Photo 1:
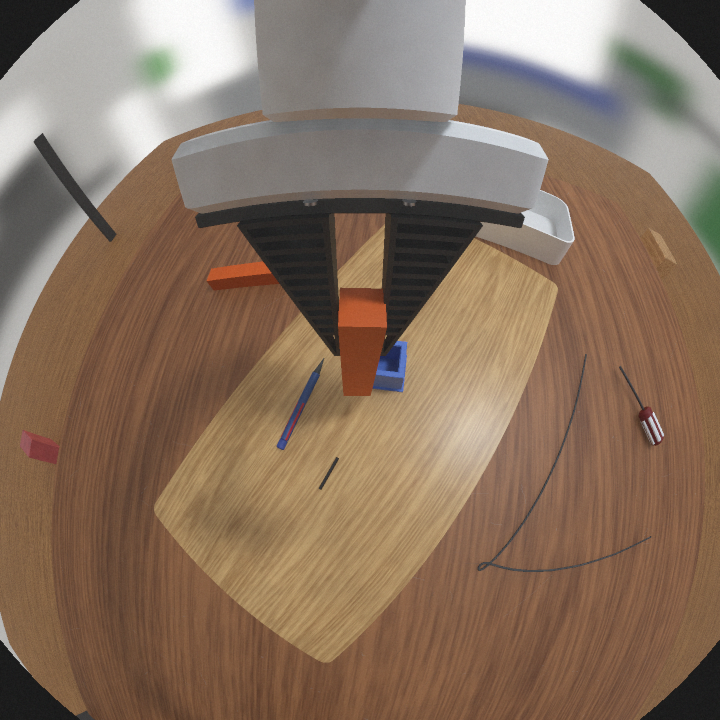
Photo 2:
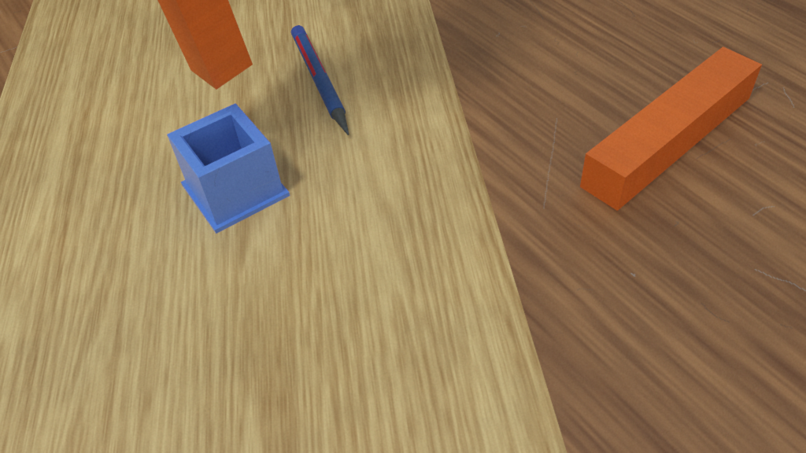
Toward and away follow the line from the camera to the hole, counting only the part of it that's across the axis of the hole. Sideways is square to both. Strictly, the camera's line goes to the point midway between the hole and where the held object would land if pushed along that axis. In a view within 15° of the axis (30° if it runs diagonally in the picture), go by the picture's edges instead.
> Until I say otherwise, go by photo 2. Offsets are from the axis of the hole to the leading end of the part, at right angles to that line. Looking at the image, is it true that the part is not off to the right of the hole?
No
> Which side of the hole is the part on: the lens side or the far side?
the far side
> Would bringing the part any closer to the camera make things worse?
No
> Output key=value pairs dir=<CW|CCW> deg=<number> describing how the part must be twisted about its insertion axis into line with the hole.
dir=CW deg=9
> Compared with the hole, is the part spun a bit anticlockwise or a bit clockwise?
anticlockwise
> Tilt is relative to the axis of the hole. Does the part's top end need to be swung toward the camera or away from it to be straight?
The top end needs to be swung away from the camera.
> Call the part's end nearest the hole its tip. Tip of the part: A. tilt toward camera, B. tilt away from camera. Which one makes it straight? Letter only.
A
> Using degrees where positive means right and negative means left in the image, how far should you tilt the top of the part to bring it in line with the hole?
5°
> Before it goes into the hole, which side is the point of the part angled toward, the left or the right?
It's angled toward the right.
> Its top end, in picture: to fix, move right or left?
right
